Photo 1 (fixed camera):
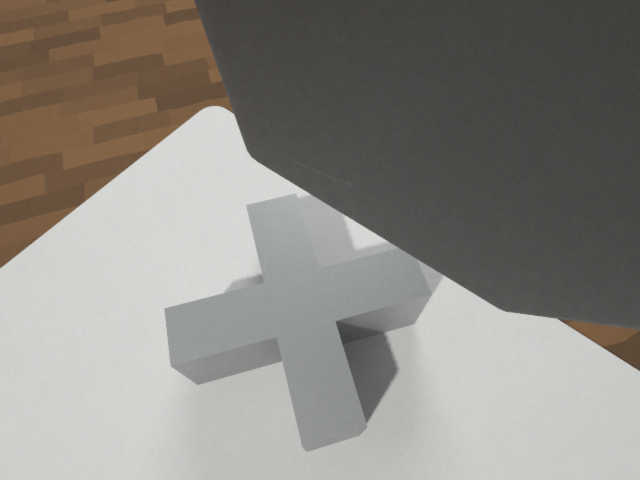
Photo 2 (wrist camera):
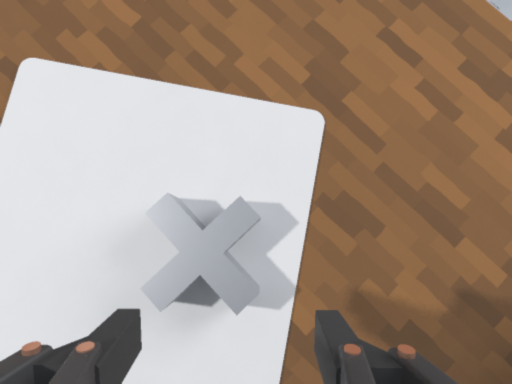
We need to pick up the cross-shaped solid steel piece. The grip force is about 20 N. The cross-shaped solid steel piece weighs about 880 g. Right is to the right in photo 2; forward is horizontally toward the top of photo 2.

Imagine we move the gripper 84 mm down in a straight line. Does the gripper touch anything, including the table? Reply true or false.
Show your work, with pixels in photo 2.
Path of the gripper's tip: (227, 330) to (239, 291)
Height above the table: 128 mm to 45 mm
Nothing is in the way.
Answer: false
